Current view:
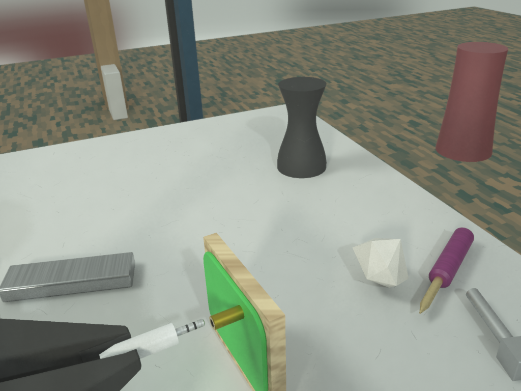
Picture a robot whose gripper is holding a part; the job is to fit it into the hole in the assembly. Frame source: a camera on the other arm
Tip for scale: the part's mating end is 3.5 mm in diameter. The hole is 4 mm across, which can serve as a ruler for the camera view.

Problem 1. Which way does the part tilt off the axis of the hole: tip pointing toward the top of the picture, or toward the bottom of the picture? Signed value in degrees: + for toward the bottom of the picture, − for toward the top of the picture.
0
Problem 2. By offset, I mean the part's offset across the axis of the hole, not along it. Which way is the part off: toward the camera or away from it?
Toward the camera, 3 mm.
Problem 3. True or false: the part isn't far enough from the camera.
True
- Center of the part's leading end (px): (204, 321)
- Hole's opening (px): (212, 323)
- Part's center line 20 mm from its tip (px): (161, 338)
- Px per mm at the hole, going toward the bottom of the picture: 2.2
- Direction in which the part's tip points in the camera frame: [0.89, -0.26, 0.38]
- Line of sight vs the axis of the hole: 77°
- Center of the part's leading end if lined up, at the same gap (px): (204, 326)
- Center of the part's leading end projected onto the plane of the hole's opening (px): (212, 318)
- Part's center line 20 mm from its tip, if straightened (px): (161, 338)
